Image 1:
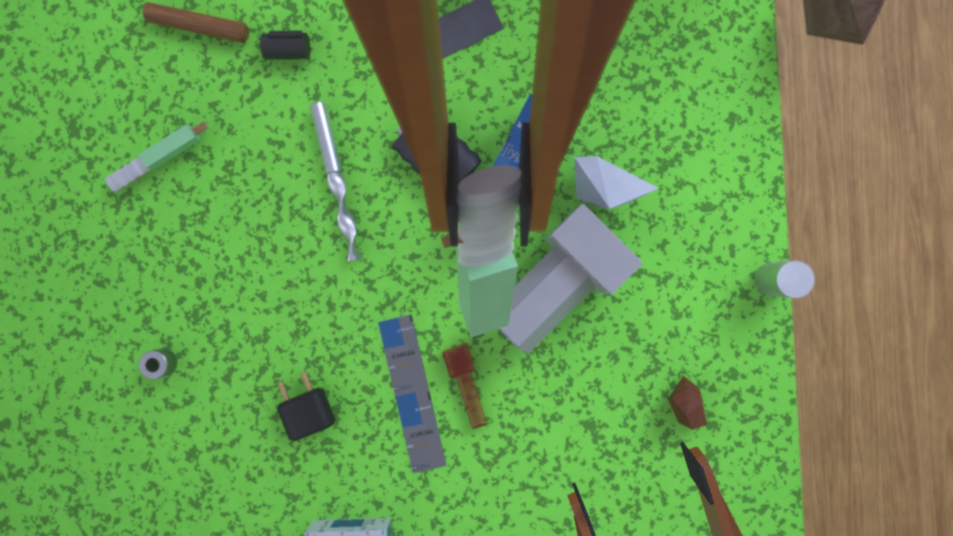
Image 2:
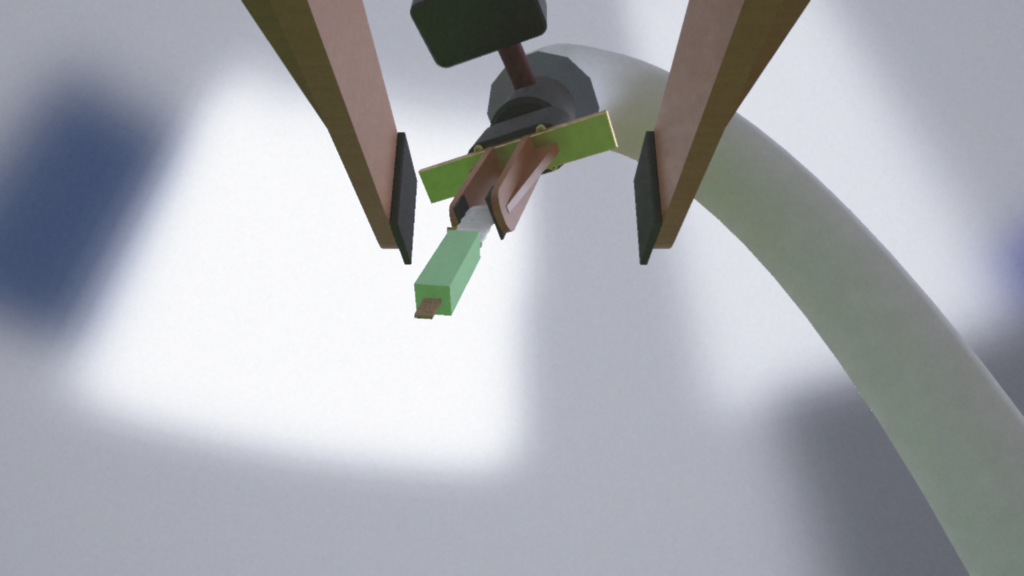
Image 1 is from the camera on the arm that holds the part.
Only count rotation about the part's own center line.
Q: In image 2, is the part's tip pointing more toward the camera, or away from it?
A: toward

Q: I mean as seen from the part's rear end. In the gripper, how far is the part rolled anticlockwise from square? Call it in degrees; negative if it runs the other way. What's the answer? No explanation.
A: +19

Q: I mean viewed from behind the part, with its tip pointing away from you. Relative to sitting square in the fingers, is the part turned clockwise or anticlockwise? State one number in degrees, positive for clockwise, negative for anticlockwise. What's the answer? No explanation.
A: -19
